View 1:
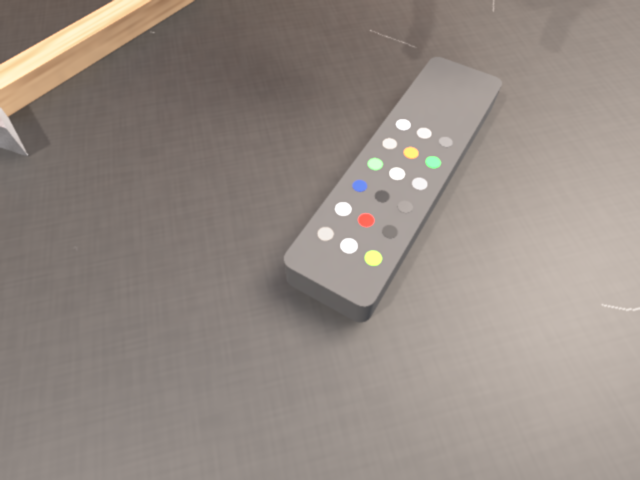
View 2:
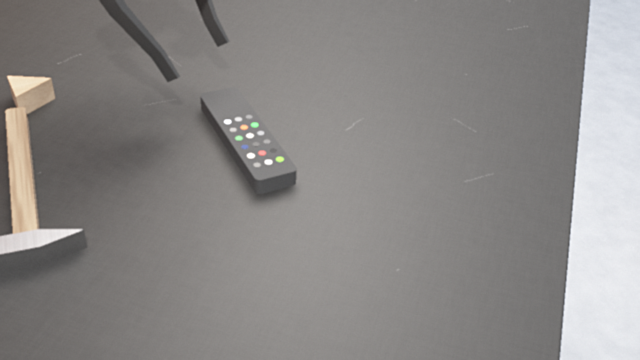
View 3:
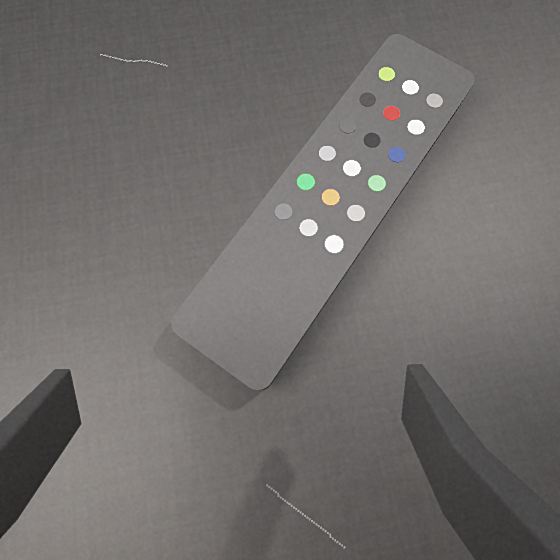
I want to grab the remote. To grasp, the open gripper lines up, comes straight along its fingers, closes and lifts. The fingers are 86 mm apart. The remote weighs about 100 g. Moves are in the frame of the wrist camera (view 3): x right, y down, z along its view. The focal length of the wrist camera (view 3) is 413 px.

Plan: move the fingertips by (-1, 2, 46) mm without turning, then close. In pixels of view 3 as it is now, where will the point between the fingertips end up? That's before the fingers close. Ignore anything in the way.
(248, 366)

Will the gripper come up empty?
Yes
